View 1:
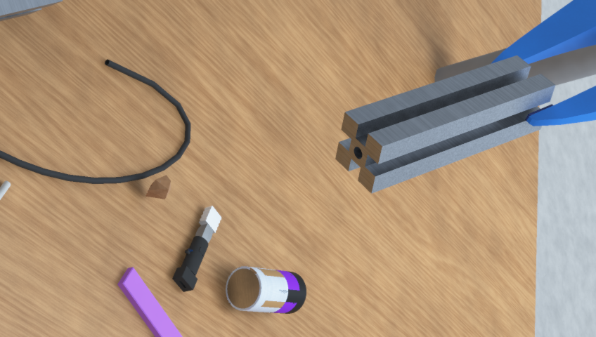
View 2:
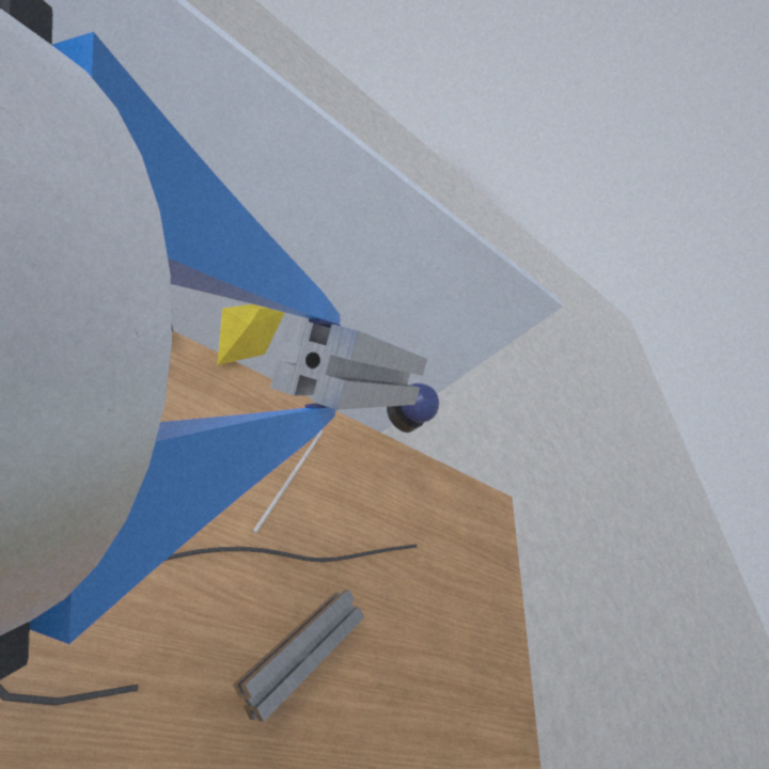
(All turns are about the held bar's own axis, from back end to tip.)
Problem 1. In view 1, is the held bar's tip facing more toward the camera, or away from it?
Toward
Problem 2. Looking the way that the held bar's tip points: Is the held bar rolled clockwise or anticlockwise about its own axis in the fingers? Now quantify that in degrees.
Clockwise, 12°
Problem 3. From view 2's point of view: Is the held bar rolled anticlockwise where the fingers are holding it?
No
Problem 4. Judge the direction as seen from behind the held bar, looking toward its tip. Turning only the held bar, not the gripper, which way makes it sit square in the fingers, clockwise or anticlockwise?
Anticlockwise
